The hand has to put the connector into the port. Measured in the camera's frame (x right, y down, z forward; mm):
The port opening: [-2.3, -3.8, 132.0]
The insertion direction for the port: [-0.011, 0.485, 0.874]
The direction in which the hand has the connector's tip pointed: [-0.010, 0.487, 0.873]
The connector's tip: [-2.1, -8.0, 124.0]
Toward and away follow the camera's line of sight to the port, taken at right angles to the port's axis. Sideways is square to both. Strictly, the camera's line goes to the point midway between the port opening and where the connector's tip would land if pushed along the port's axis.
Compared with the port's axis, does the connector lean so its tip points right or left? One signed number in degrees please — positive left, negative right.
0
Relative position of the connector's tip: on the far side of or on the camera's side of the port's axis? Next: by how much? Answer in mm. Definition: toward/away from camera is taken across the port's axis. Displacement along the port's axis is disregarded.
camera's side, 0.2 mm
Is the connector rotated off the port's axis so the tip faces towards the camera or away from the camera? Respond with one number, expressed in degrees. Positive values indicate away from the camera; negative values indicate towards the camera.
0
